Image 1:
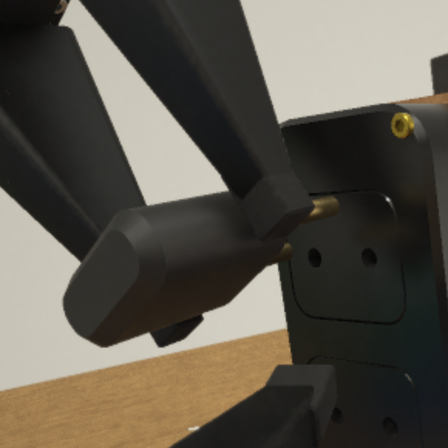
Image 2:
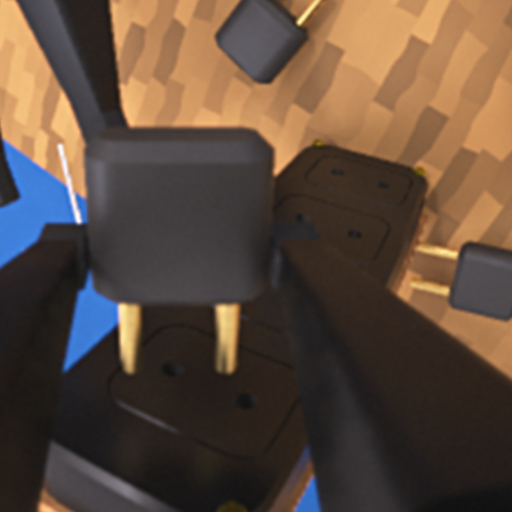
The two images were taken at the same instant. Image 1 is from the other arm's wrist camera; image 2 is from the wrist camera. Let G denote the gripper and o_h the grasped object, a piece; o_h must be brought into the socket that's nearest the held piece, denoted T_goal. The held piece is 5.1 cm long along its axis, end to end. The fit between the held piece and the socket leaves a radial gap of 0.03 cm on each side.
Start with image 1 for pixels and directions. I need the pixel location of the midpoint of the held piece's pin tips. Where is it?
x=309, y=228

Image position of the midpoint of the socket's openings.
x=340, y=258

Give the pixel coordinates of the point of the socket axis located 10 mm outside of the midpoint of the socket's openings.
x=309, y=265

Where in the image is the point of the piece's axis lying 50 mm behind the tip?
x=101, y=286

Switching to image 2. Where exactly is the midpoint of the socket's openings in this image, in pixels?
x=208, y=385

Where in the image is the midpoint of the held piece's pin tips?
x=179, y=368

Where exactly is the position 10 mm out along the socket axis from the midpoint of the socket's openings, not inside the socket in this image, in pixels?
x=211, y=353

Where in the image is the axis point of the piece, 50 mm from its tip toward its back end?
x=179, y=136

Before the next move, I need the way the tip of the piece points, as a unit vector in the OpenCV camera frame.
[0.00, 0.94, 0.34]

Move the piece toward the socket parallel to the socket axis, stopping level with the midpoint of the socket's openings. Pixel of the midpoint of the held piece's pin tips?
x=176, y=403

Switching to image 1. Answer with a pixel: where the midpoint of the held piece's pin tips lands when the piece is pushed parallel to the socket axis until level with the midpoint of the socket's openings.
x=345, y=222

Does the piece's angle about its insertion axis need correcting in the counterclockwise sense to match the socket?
No.

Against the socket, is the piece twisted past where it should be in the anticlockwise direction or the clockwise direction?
anticlockwise

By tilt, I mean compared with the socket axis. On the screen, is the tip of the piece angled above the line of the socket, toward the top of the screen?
Yes

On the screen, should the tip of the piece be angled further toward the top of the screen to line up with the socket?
No

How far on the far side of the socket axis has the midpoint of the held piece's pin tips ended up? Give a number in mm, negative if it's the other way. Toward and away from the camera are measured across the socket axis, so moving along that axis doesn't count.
-4

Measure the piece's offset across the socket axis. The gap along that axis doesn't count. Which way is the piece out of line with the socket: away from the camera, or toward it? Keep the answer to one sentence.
It is out of line toward the camera.

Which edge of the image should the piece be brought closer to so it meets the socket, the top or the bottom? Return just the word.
bottom

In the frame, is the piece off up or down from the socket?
up

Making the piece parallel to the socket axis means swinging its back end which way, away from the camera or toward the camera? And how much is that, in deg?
Away, 4.7°

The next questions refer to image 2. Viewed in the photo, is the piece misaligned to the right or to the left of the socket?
Left

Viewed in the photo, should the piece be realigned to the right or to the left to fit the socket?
Right
